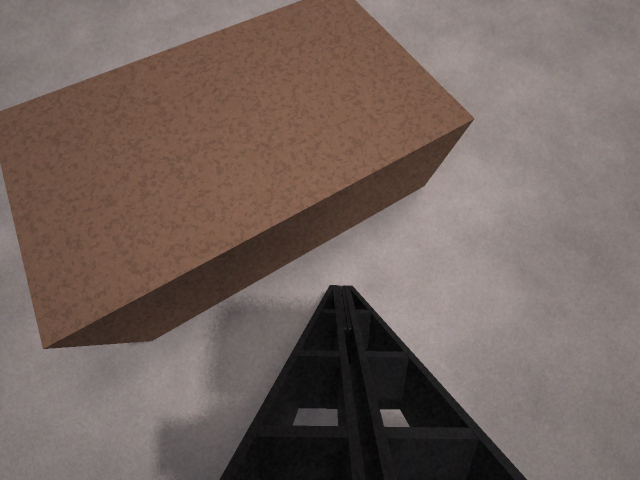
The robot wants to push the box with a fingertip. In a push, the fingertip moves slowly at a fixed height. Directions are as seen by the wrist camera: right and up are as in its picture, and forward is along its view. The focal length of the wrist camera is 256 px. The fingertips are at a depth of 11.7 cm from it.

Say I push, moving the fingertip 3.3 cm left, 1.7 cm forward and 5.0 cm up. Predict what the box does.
It slides along with almost no turn.

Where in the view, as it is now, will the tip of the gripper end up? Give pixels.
[275, 197]

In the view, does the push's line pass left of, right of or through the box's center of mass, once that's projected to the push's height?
Through it
